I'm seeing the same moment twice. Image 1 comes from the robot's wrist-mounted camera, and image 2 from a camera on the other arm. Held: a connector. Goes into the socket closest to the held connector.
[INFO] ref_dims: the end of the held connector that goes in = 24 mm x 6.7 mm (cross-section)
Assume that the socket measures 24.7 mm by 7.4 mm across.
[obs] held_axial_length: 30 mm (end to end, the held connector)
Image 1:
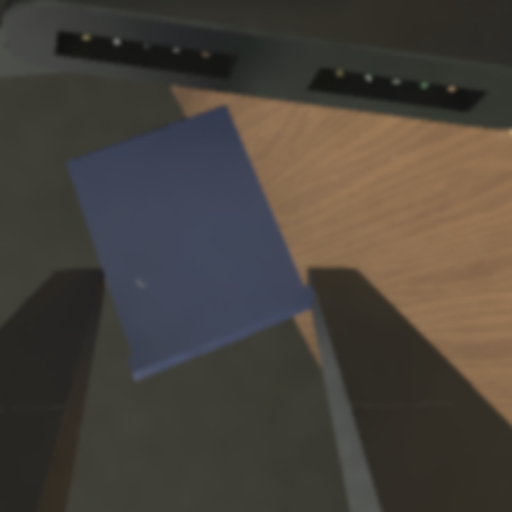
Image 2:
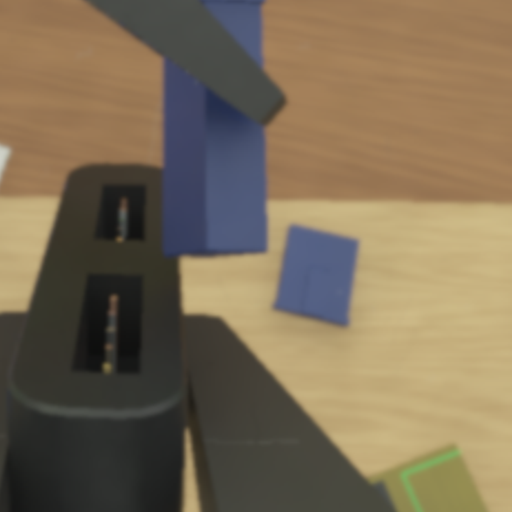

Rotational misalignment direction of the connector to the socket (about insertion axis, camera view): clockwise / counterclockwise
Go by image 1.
counterclockwise

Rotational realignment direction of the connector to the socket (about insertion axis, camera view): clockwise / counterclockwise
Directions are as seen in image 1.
clockwise

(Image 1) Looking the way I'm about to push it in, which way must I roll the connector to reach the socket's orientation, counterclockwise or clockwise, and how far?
Clockwise, 10°.

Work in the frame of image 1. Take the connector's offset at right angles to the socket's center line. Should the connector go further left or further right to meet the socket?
left

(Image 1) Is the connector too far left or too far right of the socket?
right

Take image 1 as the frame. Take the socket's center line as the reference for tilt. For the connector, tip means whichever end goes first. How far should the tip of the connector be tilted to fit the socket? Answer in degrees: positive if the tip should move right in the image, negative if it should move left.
+25°

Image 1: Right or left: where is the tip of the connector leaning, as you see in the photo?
left

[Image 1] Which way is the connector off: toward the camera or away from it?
Away from the camera, 11.9 mm.
